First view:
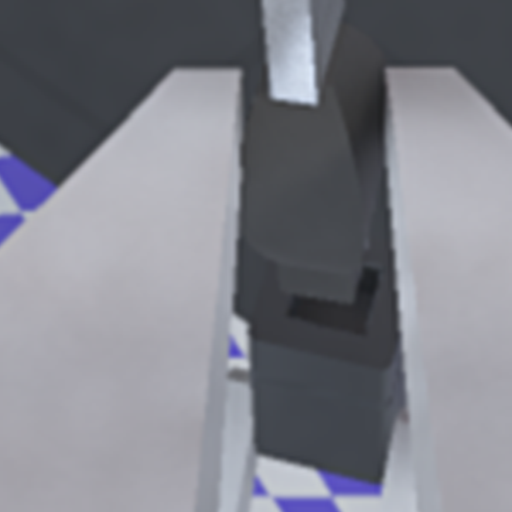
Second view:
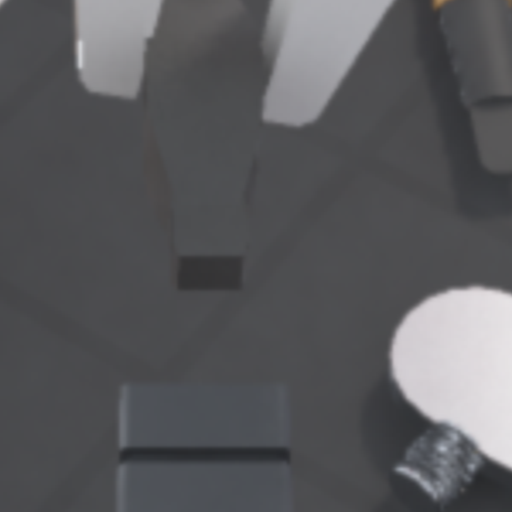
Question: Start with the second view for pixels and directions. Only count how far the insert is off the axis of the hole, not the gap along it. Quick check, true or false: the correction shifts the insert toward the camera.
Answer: False
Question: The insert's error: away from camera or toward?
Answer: Toward the camera.
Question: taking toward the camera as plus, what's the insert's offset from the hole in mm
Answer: +6 mm
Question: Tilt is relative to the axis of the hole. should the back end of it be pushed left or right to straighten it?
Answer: right
